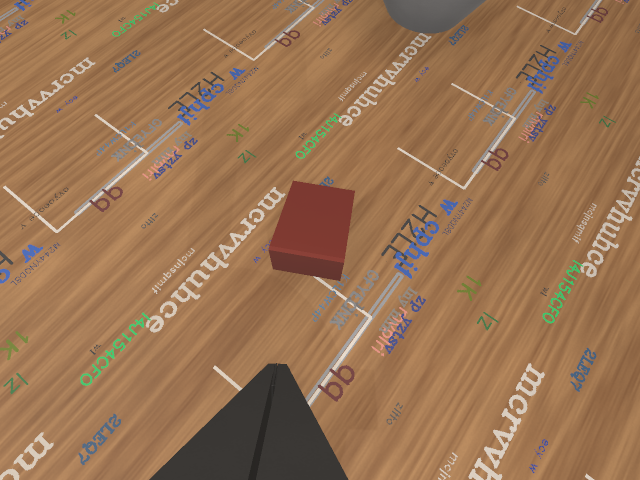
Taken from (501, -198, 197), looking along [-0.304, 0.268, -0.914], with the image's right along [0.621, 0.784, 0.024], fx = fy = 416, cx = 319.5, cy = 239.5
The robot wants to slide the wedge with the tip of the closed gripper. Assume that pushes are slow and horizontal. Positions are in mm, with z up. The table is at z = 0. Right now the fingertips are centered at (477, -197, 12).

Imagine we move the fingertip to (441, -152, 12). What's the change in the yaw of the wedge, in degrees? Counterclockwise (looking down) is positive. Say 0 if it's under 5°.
0
